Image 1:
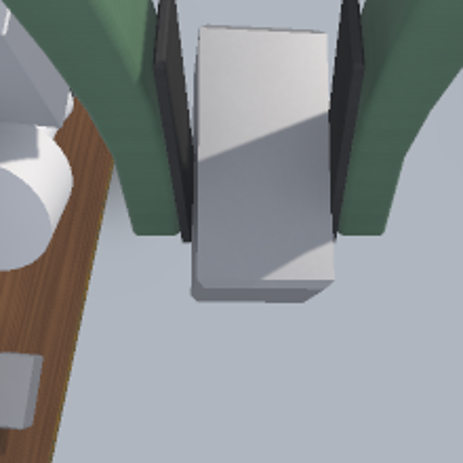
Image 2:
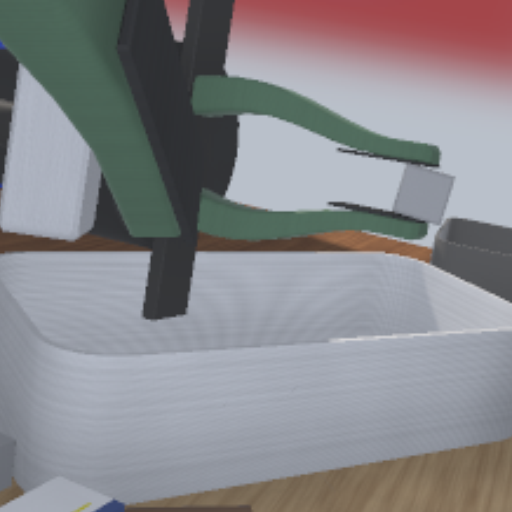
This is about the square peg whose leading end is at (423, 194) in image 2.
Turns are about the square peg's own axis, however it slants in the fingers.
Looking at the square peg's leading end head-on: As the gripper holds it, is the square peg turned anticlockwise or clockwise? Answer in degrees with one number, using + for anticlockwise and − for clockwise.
-7
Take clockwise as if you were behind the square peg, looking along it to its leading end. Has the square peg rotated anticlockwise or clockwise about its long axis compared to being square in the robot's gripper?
anticlockwise
